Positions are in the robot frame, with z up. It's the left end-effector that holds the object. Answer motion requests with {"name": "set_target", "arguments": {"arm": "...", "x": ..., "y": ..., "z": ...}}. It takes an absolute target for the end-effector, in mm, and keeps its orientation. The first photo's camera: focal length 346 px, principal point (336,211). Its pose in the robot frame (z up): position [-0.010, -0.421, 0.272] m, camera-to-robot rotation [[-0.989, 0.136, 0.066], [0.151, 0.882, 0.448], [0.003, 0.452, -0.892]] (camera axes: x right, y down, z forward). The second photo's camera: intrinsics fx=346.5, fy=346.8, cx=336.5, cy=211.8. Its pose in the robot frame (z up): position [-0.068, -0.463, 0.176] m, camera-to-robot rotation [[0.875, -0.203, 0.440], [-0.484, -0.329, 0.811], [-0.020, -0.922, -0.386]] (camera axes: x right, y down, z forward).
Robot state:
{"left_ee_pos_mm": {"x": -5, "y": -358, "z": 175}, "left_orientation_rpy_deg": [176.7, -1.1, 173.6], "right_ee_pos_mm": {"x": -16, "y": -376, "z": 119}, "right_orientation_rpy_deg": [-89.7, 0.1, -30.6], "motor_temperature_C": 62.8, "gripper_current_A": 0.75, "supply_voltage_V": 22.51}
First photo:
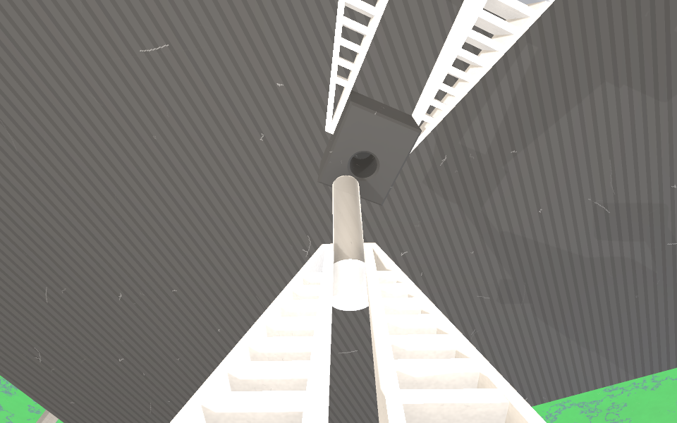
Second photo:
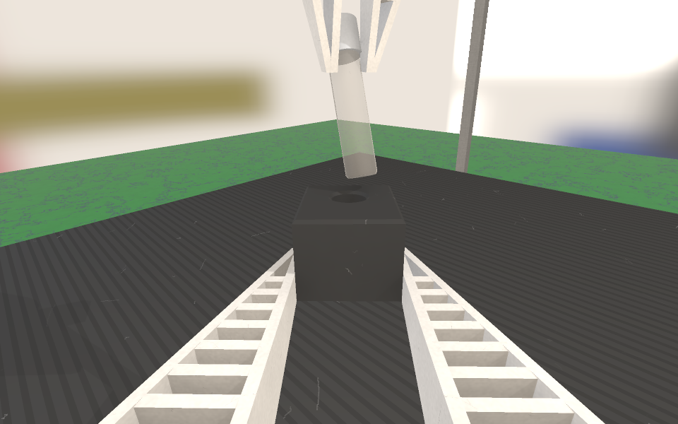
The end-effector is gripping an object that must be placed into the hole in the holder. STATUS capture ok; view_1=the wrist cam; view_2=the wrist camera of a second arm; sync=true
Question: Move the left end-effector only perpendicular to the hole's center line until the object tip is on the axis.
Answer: {"name": "set_target", "arguments": {"arm": "left", "x": -13, "y": -363, "z": 175}}
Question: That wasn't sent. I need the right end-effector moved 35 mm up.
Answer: {"name": "set_target", "arguments": {"arm": "right", "x": -16, "y": -376, "z": 154}}
